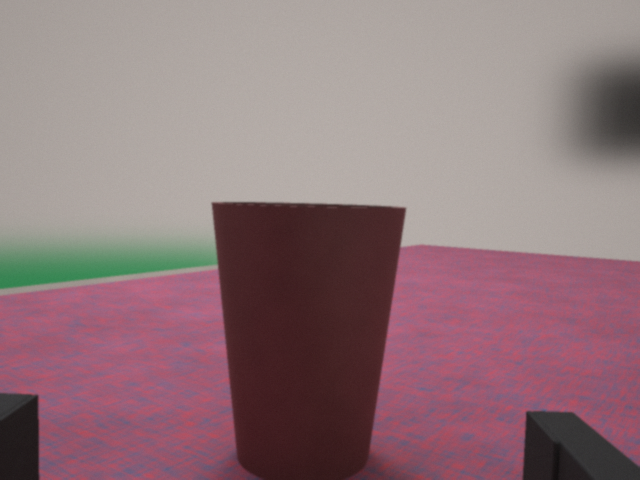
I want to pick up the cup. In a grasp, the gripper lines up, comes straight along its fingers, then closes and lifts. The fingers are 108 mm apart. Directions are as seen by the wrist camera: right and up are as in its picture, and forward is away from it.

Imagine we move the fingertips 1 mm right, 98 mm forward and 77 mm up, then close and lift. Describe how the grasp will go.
The fingers miss it, and close on air.
